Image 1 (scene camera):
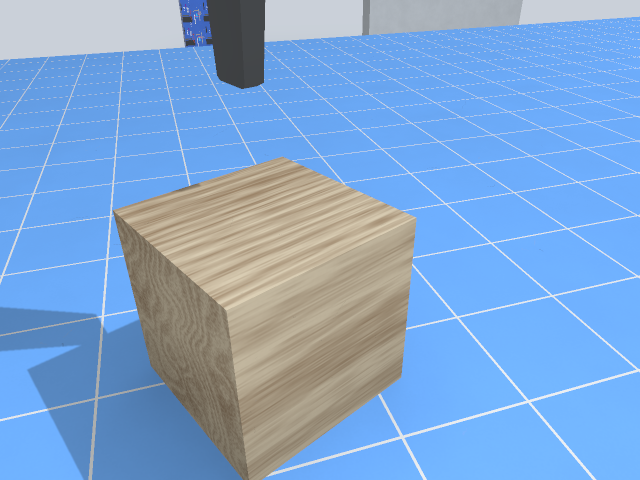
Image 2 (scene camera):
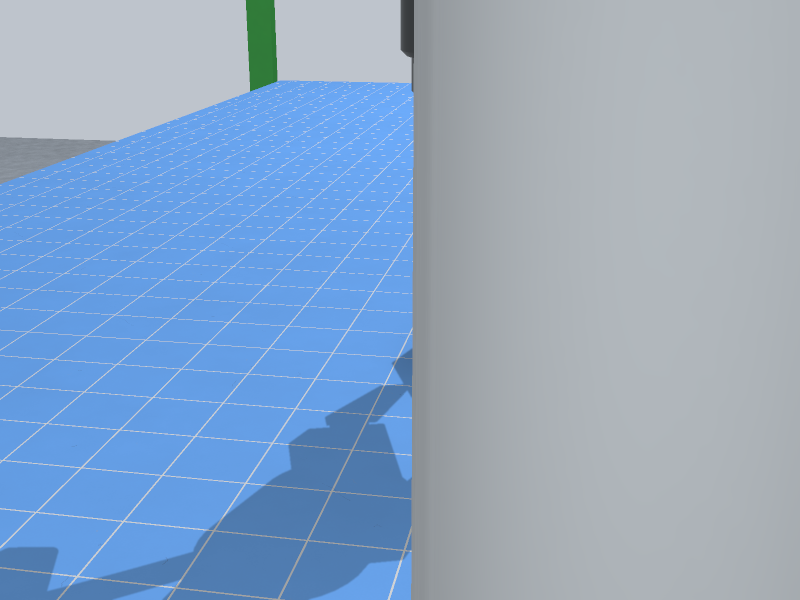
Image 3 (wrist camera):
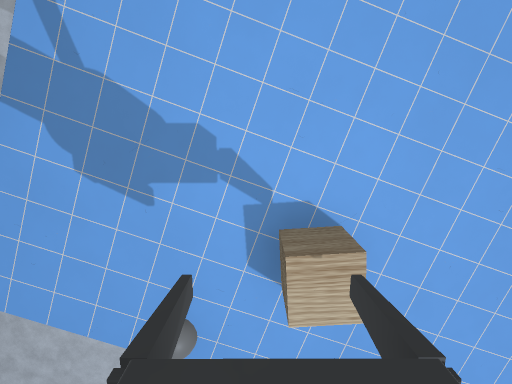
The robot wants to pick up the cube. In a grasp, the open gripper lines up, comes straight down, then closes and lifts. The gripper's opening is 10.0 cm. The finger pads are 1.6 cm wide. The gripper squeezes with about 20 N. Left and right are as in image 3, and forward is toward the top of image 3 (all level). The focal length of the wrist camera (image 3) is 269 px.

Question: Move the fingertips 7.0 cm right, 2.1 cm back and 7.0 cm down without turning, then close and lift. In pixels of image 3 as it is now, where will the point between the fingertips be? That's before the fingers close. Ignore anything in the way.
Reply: (343, 263)

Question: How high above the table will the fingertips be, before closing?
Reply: 1.9 cm

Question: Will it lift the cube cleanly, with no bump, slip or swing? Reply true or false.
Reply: false
